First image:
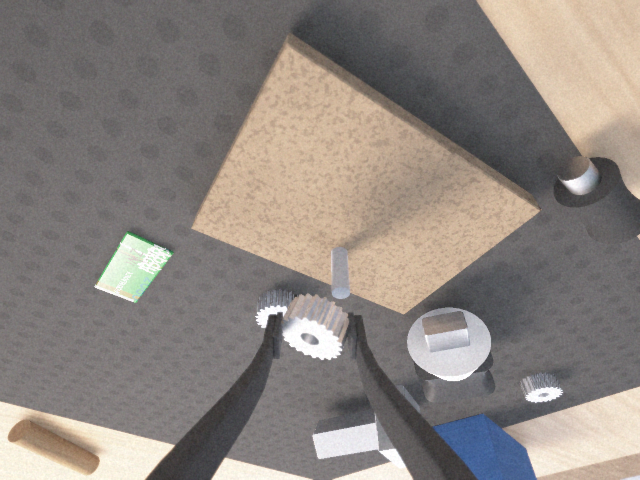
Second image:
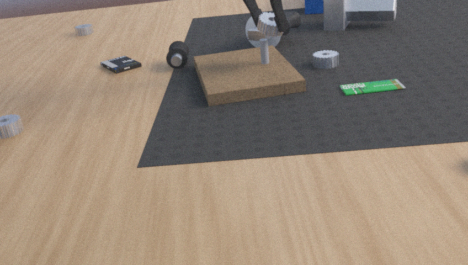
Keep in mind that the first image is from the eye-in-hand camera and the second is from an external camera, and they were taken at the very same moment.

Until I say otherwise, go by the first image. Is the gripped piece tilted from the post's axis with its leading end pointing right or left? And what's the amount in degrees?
right, 21°
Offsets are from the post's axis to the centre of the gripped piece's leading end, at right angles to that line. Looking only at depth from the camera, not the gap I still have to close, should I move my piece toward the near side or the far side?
Toward the near side.
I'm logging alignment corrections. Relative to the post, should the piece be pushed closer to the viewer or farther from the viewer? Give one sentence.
It should be pushed closer to the viewer.
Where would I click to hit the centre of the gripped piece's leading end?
(320, 315)
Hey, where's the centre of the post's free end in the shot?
(341, 293)
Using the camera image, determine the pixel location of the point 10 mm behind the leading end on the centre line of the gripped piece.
(310, 338)
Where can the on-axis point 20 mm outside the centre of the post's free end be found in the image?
(343, 338)
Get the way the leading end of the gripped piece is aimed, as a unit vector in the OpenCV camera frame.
[0.35, -0.65, 0.68]
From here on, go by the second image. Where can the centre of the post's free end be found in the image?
(263, 39)
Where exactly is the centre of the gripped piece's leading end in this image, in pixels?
(270, 29)
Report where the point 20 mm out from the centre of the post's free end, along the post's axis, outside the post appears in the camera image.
(261, 17)
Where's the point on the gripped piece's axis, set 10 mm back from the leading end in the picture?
(272, 19)
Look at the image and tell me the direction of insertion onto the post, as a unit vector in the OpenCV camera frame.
[0.10, 0.90, 0.42]
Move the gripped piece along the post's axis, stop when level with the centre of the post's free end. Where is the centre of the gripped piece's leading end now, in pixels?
(270, 40)
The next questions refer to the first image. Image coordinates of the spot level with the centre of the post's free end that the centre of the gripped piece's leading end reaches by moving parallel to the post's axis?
(320, 295)
